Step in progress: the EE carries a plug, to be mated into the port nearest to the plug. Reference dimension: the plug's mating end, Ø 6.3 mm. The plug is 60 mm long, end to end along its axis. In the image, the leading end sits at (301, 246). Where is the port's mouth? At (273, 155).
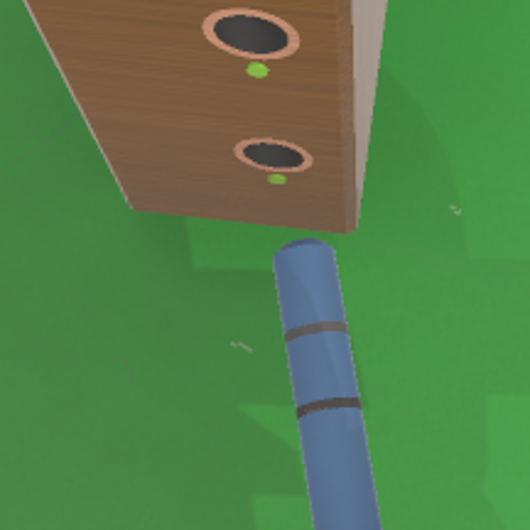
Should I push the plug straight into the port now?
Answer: No. Tilt the plug's rear end 17° left, pivoting on its leading end. Move the plug 4.4 mm left and 4.6 mm away from the camera. Then push it straight in.
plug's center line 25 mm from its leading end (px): (342, 493)
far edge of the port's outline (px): (272, 167)
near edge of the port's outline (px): (274, 143)
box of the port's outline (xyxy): [243, 142, 303, 168]
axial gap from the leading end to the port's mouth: 11.4 mm
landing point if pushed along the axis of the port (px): (316, 144)
